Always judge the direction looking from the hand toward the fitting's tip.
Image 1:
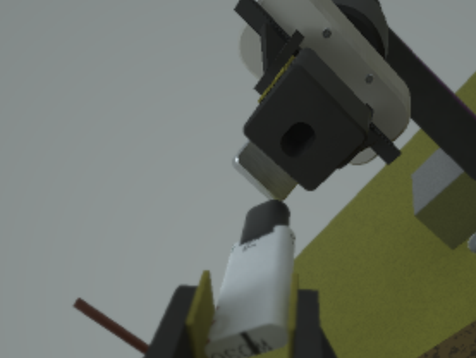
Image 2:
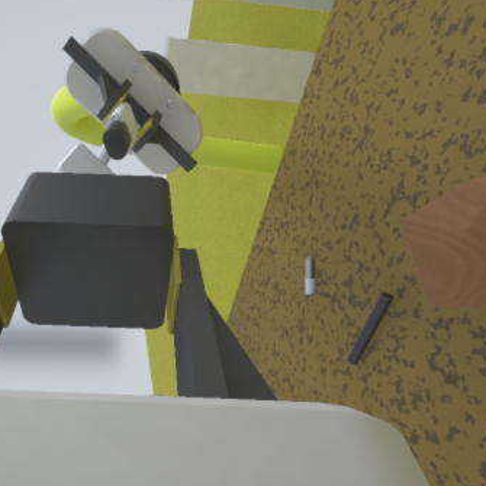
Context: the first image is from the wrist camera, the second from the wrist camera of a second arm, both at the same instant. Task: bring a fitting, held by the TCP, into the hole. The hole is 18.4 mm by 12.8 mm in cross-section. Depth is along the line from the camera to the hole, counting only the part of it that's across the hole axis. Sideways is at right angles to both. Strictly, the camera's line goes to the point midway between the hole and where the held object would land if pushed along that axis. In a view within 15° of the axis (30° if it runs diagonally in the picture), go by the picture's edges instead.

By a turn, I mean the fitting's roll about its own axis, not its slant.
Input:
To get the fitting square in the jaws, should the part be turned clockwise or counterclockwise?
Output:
Clockwise
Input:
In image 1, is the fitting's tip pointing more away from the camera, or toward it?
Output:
Away
